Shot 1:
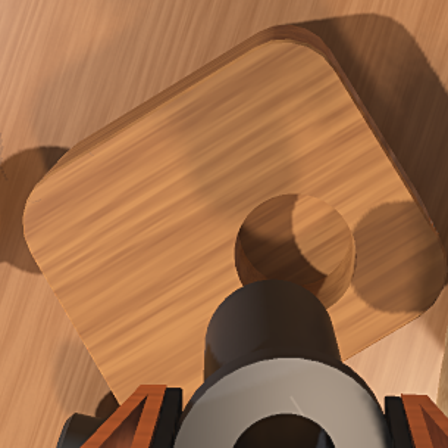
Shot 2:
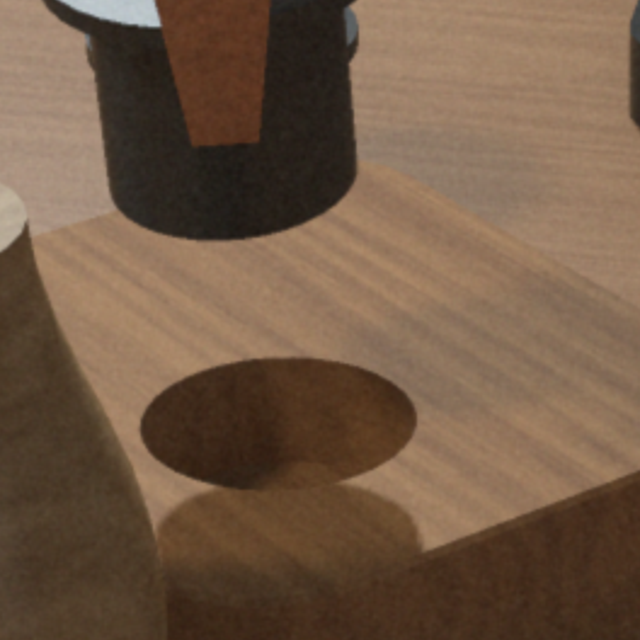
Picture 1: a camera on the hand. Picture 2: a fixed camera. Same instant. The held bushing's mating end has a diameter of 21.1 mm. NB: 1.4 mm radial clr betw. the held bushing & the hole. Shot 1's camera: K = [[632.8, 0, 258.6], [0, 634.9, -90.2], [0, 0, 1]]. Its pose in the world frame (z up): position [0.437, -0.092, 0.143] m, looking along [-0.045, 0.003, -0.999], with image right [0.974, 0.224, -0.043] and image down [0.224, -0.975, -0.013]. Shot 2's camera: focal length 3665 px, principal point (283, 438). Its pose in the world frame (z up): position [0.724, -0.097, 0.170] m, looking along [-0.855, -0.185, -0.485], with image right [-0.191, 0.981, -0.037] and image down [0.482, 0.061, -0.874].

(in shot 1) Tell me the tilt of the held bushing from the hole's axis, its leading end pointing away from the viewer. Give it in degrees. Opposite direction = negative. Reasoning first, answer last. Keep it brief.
If it were straight, the held bushing would be seen about 34° from end-on
It's seen about 37° from end-on
Its tail end leans 37 - 34 = 3° away from the viewer, so its leading end points toward the viewer
=> -3
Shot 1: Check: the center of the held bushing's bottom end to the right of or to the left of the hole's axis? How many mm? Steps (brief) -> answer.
Leading end at (270, 343), hole at (295, 255)
Gap along the axis ≈ 21.6 mm
Pushed straight in, it lands at (272, 269)
Its miss has a component of 22.2 px to the left
Scale that way ≈ 5.11 px/mm
Offset = 22.2 / 5.11 = 4.3 mm
=> left, 4.3 mm
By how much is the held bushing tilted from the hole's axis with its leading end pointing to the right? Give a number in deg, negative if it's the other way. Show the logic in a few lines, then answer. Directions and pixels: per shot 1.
Leading end at (270, 343)
10 mm back along its center line: (275, 392)
If it were straight, that would be at (268, 389)
The difference has a component of 7.0 px to the right
At about 6.85 px/mm, that's 7.0 / 6.85 = 1.0 mm
Its tail end leans asin(1.0 / 10) = 6° that way, so its leading end points to the left
=> -6
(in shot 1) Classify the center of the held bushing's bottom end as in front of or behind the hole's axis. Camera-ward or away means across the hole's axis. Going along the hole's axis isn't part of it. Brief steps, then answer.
Shot 1: leading end at (270, 343), hole at (295, 255)
Shot 2: leading end at (233, 174), hole at (278, 421)
Let g be the gap along the axis, d the offset away from shot 1's camera, and s the offset to the right in shot 1
s ≈ -4.3 mm
In shot 1 it looks 12.5 mm out along the axis: 0.47 g + 0.88 d + 0.03 s = 12.5
In shot 2 it looks 21.0 mm out along the axis: 0.88 g - 0.48 s = 21.0
Solving: g = 21.5 mm, d = 2.9 mm
=> behind
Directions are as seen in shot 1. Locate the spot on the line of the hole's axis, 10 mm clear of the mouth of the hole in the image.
(295, 284)
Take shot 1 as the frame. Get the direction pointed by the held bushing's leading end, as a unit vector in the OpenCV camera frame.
[-0.06, -0.04, 1.00]
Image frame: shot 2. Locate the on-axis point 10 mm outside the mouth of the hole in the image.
(273, 318)
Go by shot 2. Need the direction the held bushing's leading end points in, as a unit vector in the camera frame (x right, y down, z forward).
[0.08, 0.82, 0.57]
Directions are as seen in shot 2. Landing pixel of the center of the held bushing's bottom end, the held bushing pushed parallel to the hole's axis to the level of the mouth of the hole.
(243, 399)
